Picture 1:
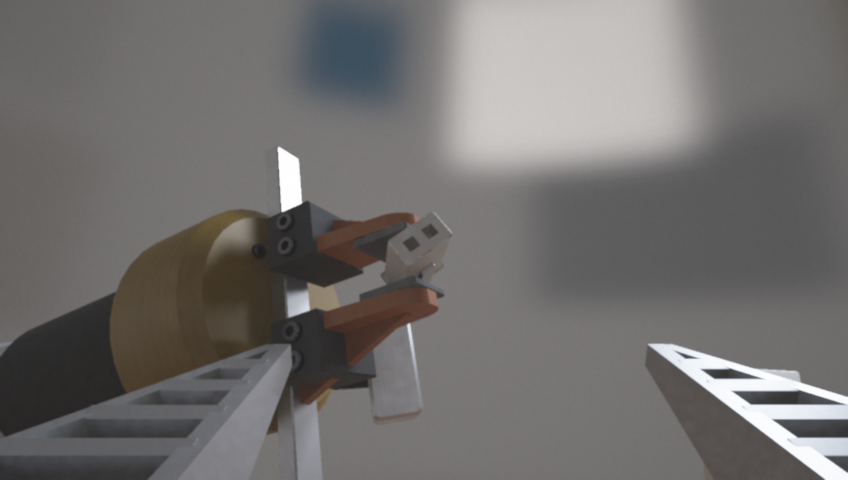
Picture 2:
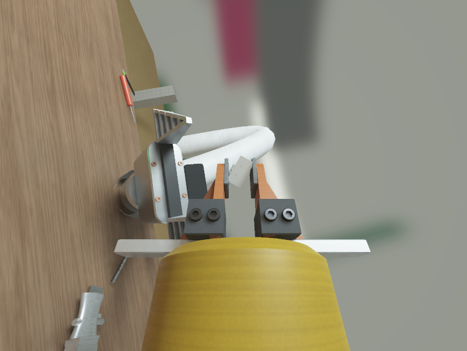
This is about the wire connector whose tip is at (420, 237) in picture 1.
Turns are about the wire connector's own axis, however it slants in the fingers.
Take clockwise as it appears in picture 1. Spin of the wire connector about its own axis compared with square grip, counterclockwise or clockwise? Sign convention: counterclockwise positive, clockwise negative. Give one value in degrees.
29
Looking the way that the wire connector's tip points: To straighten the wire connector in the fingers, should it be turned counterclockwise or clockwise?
counterclockwise
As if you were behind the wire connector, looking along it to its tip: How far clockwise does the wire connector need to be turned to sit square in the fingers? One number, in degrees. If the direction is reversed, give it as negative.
-29
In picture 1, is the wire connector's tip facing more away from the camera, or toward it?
toward
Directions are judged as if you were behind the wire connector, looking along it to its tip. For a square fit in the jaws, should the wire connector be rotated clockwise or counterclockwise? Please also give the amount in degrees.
counterclockwise, 29 degrees
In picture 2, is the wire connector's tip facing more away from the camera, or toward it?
away
